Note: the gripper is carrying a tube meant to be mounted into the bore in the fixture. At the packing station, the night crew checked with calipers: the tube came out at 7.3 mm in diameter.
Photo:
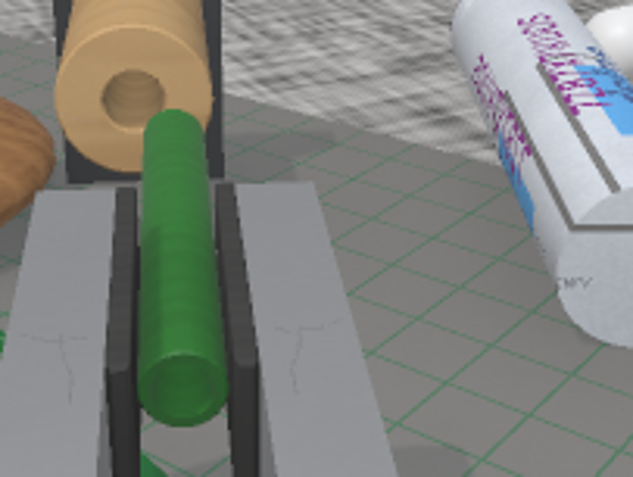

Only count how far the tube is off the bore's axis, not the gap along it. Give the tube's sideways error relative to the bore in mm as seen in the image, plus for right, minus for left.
+4.9 mm
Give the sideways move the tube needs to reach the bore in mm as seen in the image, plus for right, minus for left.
-4.9 mm
